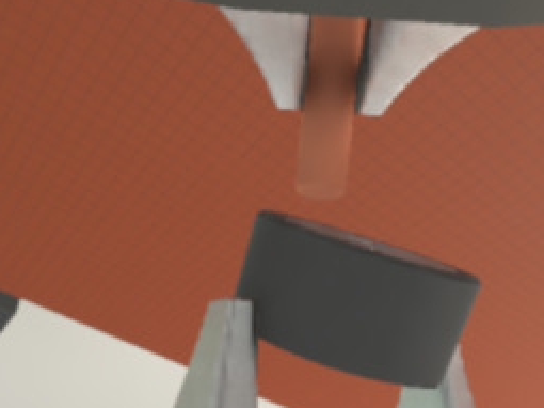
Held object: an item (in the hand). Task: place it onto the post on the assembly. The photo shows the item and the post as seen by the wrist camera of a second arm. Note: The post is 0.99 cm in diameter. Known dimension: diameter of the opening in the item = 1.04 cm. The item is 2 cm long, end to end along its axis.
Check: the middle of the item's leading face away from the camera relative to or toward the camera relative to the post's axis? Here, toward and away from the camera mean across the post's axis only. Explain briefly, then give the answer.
Leading end at [369, 243], post at [319, 195]
Gap along the axis ≈ 9.5 mm
Pushed straight on, it lands at [375, 190]
Its miss has a component of 8.1 px toward the camera
Scale that way ≈ 1.31 px/mm
Offset = 8.1 / 1.31 = 6.2 mm
Answer: Toward

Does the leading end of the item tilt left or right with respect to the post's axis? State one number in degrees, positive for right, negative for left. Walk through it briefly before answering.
Leading end at [369, 243]
10 mm back along its center line: [352, 294]
If it were straight, that would be at [364, 296]
The difference has a component of 11.4 px left
At about 5.29 px/mm, that's 11.4 / 5.29 = 2.2 mm
Its rear end leans asin(2.2 / 10) = 13° that way, so its leading end points right
Answer: 13

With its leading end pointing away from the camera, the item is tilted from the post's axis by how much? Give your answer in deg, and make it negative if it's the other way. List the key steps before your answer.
If it were straight, the item would be seen about 80° from end-on
It's seen about 93° from end-on
Its rear end leans 93 - 80 = 13° away from the camera, so its leading end points toward the camera
Answer: -13

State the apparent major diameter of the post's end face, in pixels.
40

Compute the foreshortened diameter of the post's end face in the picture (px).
10
